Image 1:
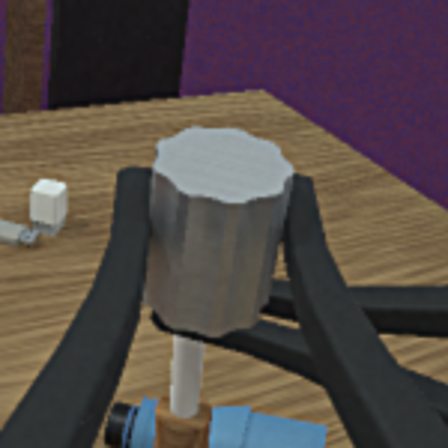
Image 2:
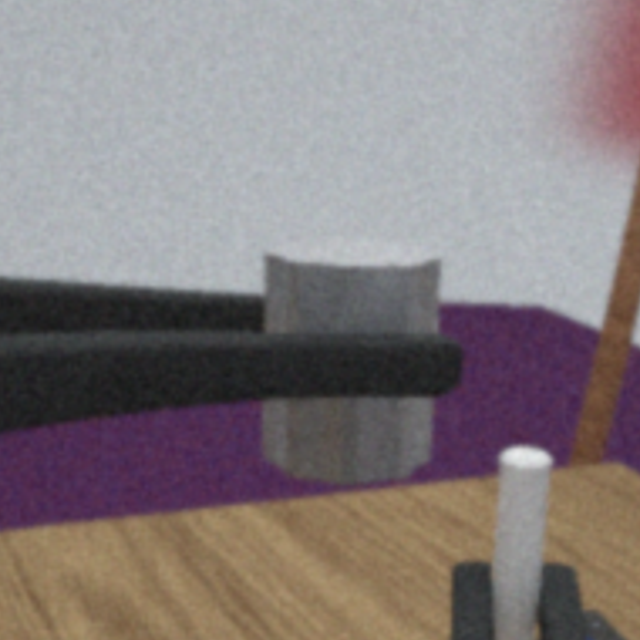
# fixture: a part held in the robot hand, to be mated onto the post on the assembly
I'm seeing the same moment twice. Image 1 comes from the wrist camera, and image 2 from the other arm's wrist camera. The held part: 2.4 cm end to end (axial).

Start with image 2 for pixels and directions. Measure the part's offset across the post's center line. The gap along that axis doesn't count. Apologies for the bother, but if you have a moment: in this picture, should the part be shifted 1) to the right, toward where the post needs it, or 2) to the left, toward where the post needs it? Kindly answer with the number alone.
1
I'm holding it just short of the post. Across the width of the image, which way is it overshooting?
To the left.
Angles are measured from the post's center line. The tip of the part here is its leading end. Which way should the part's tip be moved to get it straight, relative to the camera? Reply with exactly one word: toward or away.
toward
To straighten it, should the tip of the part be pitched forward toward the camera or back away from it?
The tip should be pitched forward toward the camera.
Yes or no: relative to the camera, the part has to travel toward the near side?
No
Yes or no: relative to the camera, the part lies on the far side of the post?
No
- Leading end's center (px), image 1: (204, 294)
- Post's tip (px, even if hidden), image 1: (199, 212)
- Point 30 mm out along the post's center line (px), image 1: (211, 54)
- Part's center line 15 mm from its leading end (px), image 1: (215, 214)
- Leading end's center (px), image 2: (346, 454)
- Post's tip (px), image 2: (525, 454)
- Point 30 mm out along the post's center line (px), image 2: (543, 205)
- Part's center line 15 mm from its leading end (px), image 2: (350, 328)
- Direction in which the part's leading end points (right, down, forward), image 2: [-0.07, 0.93, 0.37]
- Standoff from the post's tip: 0.5 mm
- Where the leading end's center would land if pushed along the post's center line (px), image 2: (346, 458)
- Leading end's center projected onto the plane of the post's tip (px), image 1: (204, 296)
